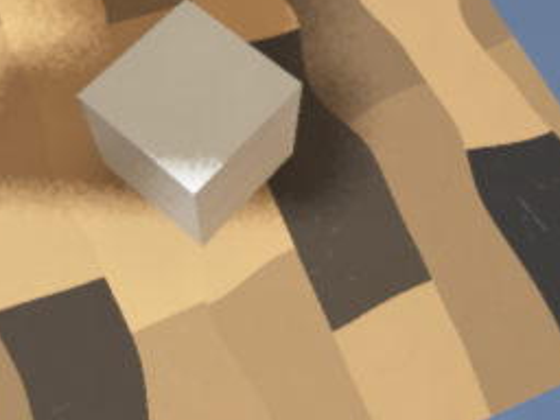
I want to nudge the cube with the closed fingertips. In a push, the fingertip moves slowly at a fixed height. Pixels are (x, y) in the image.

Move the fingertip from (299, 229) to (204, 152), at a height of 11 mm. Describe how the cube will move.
It slides along with almost no turn.
